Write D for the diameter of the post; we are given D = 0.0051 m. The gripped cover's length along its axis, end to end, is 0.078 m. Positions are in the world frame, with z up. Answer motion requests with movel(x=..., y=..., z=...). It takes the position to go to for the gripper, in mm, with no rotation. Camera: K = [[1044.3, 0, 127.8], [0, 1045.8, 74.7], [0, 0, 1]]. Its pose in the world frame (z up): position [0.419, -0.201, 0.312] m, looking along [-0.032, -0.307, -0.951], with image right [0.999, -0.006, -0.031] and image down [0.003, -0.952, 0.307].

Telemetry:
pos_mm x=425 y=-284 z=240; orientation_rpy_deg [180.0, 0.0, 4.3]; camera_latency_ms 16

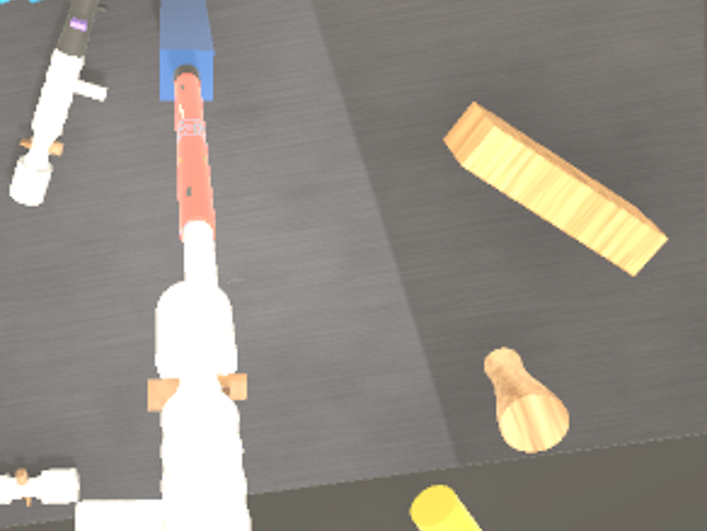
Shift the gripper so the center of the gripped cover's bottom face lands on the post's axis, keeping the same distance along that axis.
movel(x=426, y=-285, z=240)

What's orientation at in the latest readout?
[180.0, 0.0, 4.3]
